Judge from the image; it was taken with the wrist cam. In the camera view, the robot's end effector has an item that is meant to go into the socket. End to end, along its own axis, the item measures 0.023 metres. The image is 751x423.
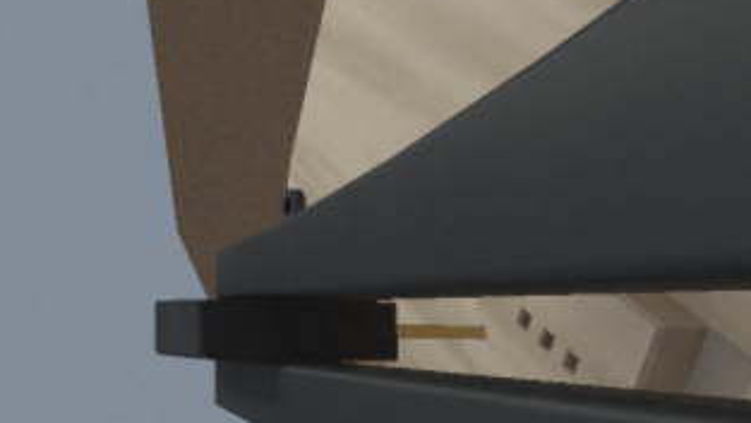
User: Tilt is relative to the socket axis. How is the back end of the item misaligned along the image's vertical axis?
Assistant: Tilted down
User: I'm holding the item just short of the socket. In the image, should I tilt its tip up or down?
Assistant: Down
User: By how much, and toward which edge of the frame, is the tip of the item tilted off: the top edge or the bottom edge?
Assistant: 2° toward the top edge
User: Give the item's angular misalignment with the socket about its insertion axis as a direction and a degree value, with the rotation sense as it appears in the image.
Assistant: anticlockwise 29 deg
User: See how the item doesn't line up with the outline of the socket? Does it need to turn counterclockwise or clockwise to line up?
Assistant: clockwise
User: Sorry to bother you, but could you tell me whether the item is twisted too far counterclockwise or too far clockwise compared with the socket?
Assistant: Counterclockwise
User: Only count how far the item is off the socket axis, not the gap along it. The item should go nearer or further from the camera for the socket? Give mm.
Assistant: Further, 3.0 mm.
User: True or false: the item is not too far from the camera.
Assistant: True
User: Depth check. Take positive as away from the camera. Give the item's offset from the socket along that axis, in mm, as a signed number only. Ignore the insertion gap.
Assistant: -3.0
